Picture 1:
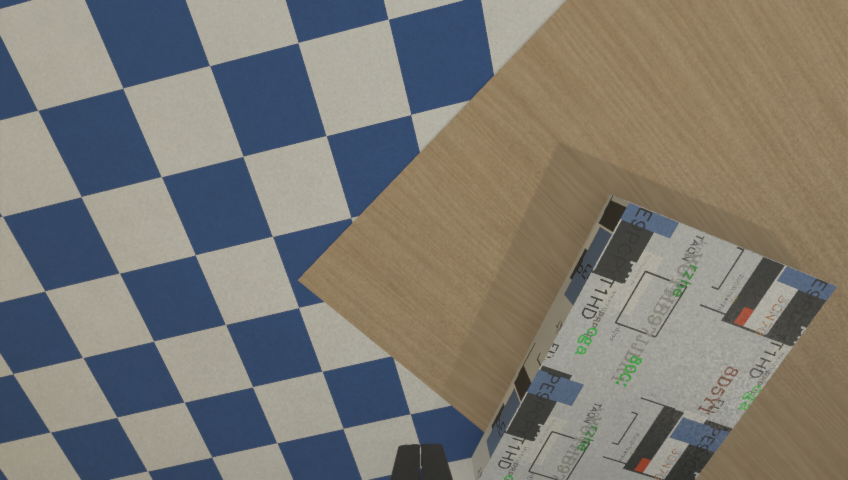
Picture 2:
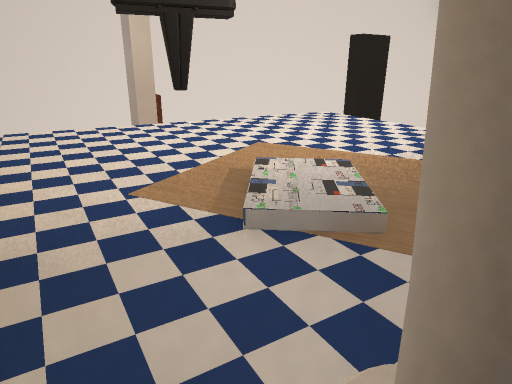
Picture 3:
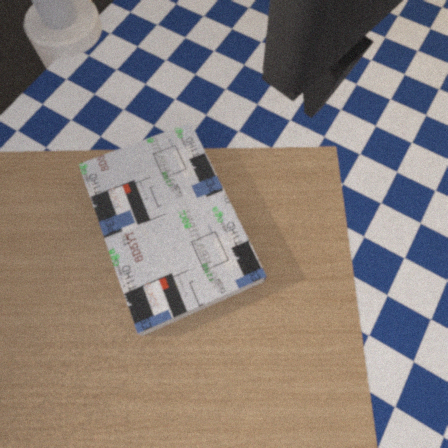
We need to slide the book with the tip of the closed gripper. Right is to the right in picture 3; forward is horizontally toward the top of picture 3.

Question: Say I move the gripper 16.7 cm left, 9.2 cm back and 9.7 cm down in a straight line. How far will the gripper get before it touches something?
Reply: About 20.1 cm
